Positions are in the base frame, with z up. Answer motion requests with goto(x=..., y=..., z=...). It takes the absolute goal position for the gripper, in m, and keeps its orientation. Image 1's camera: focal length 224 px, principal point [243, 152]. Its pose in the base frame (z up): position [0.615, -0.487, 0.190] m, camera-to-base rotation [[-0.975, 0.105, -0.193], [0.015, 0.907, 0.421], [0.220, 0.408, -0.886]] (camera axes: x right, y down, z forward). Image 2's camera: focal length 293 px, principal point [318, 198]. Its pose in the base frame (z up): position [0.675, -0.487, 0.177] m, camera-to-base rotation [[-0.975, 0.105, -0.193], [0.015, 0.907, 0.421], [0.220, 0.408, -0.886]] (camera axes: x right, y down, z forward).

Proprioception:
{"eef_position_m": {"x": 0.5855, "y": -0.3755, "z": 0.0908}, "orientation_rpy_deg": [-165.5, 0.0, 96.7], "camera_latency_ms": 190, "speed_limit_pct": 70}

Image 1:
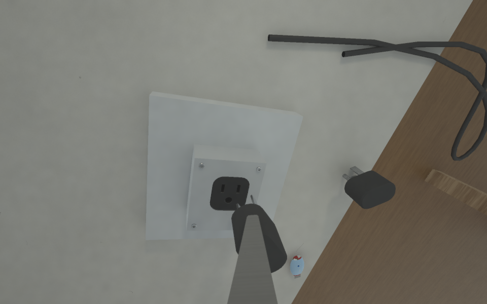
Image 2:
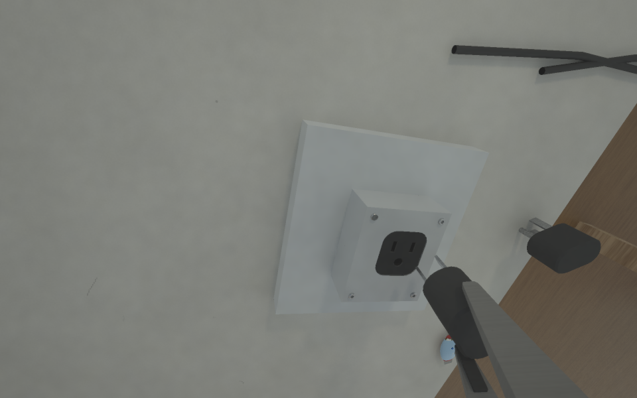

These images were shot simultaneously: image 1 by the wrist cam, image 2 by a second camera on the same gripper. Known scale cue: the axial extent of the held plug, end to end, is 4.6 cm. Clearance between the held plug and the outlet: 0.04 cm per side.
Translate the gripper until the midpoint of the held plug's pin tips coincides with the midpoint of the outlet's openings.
goto(x=0.5986, y=-0.3802, z=0.0786)
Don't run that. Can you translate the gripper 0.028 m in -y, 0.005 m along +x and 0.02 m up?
goto(x=0.5905, y=-0.4035, z=0.1108)
